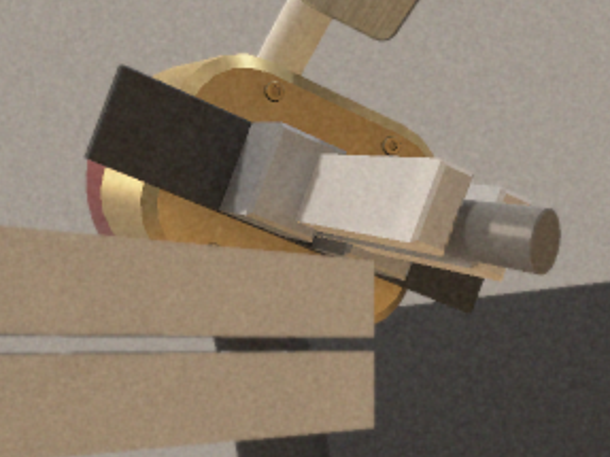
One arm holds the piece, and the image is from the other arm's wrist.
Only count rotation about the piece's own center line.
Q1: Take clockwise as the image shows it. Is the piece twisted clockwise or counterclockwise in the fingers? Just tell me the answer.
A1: Counterclockwise
